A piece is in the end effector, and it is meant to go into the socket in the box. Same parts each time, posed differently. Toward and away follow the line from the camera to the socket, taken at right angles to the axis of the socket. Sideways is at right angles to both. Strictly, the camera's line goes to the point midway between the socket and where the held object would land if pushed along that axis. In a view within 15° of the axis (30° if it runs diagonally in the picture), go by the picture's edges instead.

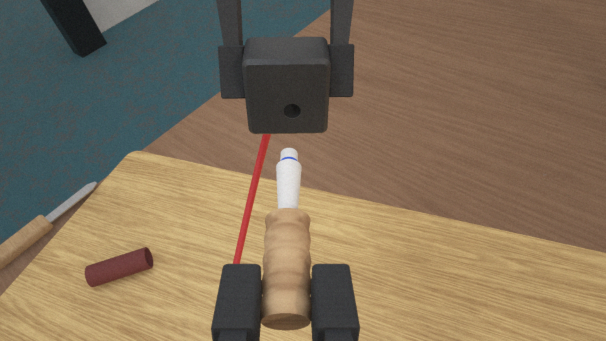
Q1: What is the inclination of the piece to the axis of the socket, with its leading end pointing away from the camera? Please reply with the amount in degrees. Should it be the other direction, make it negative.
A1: -7
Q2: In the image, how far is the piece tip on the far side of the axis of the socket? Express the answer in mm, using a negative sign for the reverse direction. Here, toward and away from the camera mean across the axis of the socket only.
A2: -0.1
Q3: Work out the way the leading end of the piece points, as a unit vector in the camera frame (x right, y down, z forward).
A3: [-0.01, -0.77, 0.63]
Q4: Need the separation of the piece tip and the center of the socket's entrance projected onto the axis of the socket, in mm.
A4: 22.7

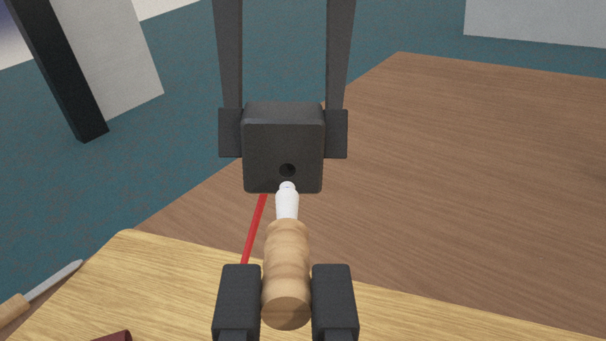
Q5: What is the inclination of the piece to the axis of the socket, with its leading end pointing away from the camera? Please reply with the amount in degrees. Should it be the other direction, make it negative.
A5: 0
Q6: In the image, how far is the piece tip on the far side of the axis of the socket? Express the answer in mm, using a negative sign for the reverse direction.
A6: 0.0
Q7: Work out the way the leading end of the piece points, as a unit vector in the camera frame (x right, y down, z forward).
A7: [-0.03, -0.51, 0.86]
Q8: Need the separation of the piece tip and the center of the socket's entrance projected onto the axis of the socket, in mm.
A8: 11.1

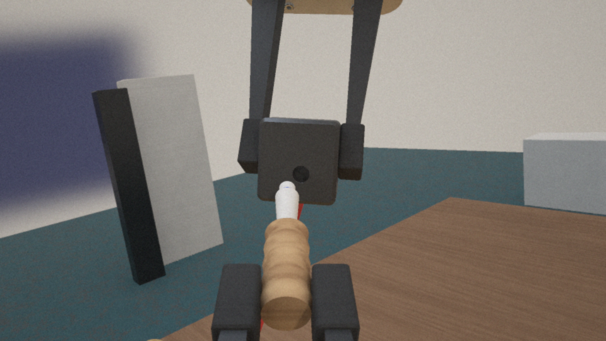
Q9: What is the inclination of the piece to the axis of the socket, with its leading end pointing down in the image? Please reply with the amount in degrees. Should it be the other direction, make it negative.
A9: -23
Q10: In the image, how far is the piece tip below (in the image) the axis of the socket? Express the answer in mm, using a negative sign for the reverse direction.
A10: 2.9
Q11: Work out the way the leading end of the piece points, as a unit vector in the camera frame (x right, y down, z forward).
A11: [-0.03, -0.51, 0.86]
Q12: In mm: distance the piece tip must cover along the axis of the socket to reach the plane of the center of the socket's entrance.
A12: Unclear when looking along the axis: roughly 2 to 18 mm. A side view would help.

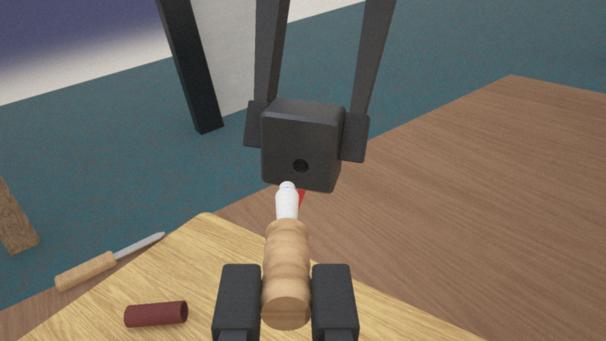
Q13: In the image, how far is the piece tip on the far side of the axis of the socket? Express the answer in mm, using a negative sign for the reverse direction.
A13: -1.3
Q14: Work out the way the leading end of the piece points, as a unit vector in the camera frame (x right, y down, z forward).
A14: [-0.03, -0.51, 0.86]
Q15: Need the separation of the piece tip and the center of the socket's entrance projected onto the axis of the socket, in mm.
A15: 18.0

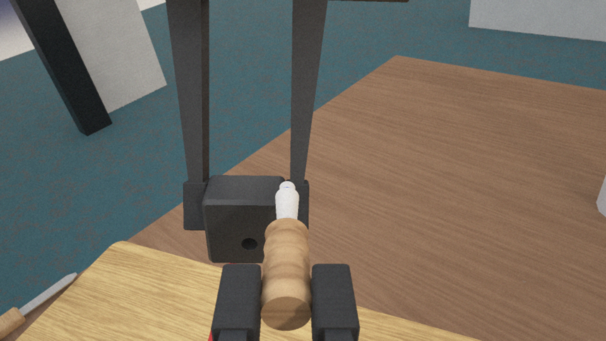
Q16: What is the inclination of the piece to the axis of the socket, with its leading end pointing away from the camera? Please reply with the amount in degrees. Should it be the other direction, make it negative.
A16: 2
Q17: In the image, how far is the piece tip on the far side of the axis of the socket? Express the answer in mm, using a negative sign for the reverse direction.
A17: -27.9
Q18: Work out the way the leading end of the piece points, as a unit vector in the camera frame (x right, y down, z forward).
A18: [-0.03, -0.51, 0.86]
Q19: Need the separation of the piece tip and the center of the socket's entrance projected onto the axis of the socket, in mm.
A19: 1.0

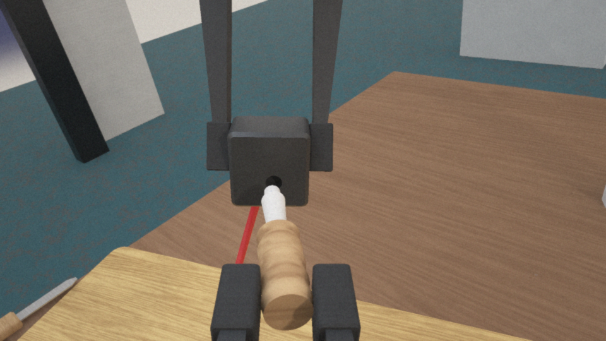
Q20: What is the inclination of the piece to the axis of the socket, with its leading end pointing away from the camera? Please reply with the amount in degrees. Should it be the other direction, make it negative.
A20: 0
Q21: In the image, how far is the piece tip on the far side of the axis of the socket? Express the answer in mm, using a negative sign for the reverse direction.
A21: -3.5
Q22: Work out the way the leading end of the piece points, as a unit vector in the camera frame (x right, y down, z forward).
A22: [-0.14, -0.48, 0.87]
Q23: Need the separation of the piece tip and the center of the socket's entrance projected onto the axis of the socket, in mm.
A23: 12.0

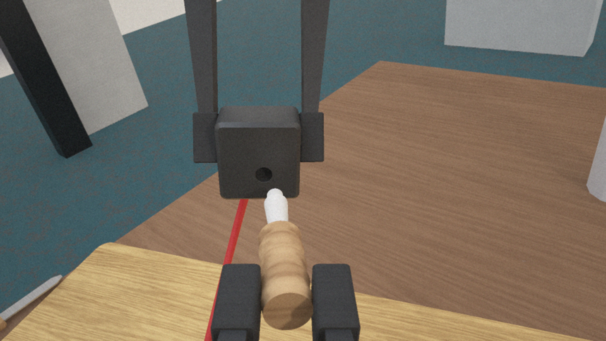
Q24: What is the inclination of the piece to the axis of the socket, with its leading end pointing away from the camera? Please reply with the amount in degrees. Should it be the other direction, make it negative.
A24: 2
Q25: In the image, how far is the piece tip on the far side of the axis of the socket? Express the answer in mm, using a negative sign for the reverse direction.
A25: 2.3
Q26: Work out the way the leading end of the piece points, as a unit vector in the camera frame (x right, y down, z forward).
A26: [-0.12, -0.45, 0.88]
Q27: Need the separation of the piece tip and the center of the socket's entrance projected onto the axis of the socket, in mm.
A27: 9.6

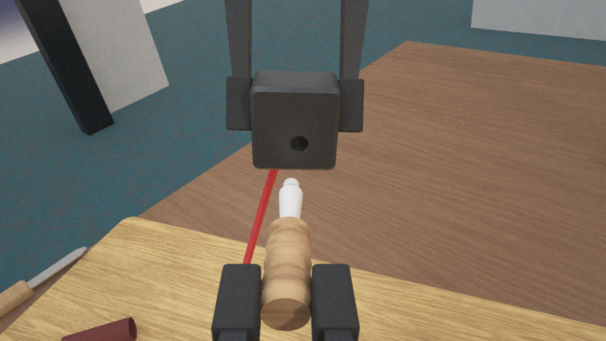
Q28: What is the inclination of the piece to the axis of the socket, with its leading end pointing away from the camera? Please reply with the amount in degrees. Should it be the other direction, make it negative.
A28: -1
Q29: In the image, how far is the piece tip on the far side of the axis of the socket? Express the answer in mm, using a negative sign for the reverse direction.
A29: 10.9
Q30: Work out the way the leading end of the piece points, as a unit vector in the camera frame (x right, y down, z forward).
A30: [0.00, -0.54, 0.84]
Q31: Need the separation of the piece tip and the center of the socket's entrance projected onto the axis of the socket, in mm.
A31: 8.2
